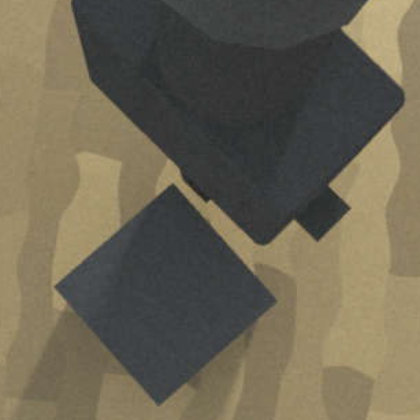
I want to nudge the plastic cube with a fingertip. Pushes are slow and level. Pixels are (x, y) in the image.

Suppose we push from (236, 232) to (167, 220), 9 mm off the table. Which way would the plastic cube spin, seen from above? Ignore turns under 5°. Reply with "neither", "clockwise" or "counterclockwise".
counterclockwise
